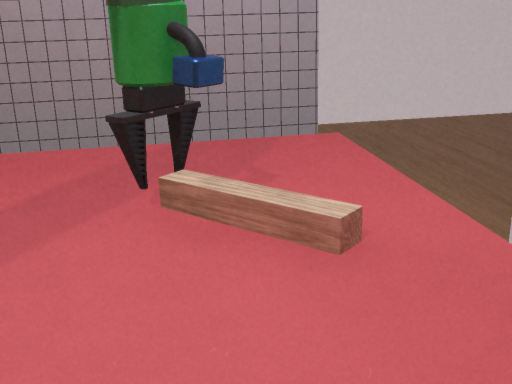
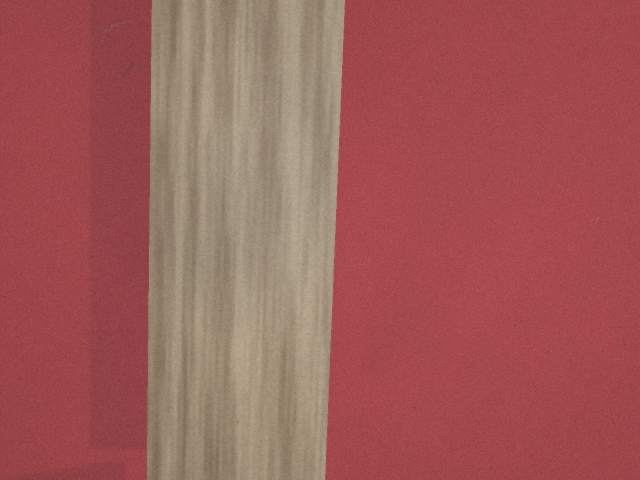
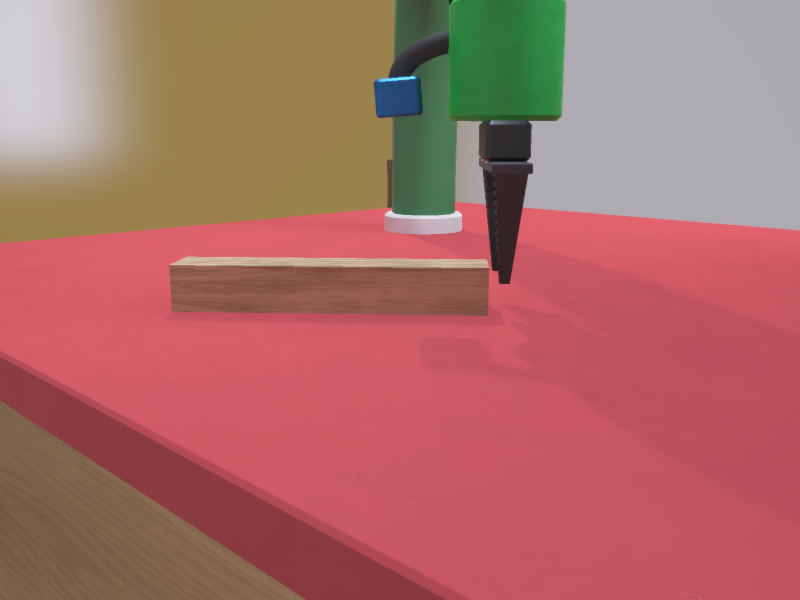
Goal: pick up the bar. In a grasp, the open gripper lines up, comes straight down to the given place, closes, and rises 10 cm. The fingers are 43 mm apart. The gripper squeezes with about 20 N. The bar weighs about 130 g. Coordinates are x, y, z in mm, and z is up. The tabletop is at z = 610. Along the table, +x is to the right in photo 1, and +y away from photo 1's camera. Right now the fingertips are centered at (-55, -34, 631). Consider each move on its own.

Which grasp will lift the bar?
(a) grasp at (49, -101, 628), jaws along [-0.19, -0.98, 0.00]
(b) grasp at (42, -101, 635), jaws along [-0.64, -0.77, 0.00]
(b)

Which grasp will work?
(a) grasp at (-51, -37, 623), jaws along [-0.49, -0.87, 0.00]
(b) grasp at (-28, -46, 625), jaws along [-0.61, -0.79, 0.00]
(b)

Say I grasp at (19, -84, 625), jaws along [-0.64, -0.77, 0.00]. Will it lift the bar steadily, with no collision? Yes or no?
Yes
